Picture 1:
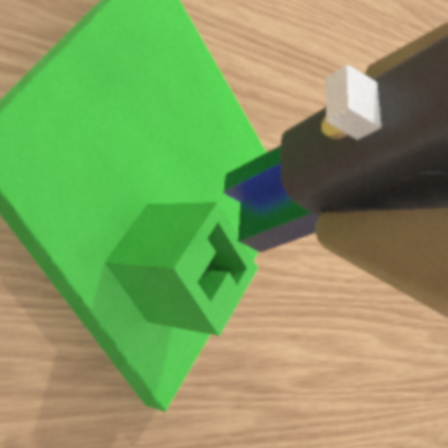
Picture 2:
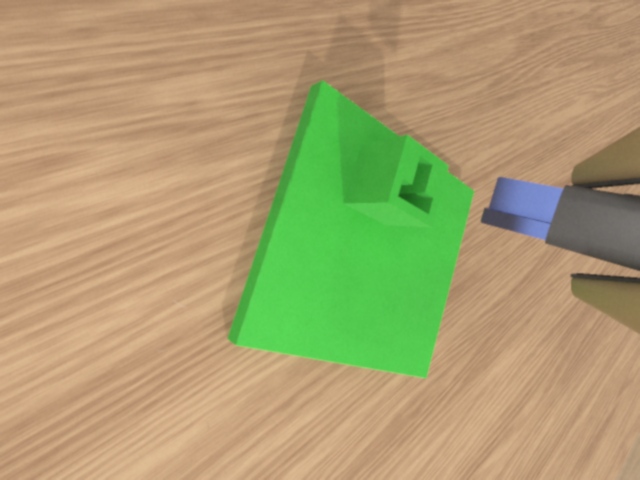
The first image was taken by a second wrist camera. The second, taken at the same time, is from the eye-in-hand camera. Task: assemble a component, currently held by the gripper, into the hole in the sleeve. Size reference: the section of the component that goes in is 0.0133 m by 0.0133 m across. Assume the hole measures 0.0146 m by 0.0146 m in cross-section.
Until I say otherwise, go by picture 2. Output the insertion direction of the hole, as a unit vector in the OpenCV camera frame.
[-0.57, -0.06, 0.82]
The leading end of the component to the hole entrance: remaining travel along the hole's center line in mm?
14.5 mm
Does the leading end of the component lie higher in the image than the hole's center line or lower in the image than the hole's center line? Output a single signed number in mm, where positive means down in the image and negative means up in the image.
6.0
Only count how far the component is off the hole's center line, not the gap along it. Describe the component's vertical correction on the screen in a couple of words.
Move it up
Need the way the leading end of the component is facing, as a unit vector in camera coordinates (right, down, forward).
[-0.75, -0.30, 0.59]
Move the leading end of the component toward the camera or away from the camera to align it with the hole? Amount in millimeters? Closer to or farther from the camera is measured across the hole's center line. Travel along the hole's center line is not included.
toward, 14.1 mm
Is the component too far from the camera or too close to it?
Too far from the camera, by 14.1 mm.
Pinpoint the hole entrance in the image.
(420, 182)
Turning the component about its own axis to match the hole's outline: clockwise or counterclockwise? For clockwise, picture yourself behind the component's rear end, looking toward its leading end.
clockwise
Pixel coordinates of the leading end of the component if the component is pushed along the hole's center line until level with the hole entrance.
(450, 200)
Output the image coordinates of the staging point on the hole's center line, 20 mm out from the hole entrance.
(483, 177)
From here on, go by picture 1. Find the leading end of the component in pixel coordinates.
(249, 218)
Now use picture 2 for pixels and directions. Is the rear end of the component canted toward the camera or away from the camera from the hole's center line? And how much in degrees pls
away, 14.7°
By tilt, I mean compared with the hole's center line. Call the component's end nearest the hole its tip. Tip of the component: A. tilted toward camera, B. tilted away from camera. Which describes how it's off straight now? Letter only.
A
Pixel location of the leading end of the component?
(493, 199)
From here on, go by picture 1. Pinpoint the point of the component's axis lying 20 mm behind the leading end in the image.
(346, 176)
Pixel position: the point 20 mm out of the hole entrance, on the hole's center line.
(312, 275)
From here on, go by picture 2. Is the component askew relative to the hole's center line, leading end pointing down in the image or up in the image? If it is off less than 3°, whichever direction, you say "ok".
up
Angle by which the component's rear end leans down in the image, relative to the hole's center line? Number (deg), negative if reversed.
15.2
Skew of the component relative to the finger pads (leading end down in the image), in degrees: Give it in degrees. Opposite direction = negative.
-16.8
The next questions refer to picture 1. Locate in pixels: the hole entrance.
(218, 268)
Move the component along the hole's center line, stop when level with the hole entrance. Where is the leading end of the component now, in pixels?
(184, 218)
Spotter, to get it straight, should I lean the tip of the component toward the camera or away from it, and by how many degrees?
Toward the camera, 8.5°
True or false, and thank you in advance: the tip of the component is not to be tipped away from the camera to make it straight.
True
